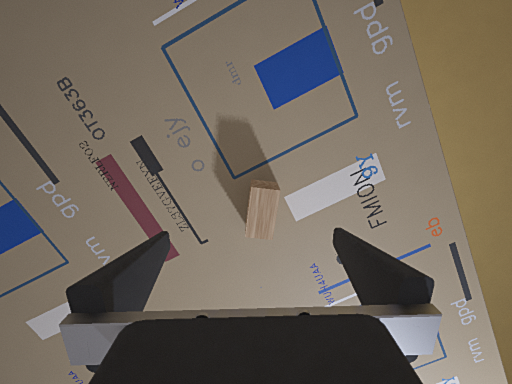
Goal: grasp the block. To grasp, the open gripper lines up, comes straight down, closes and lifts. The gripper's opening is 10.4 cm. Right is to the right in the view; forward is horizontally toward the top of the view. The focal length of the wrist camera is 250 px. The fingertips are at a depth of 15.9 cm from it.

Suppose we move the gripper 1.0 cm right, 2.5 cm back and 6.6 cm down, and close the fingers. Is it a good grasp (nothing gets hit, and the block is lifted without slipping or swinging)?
Yes

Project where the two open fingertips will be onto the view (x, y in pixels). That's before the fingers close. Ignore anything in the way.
(205, 230) and (318, 227)
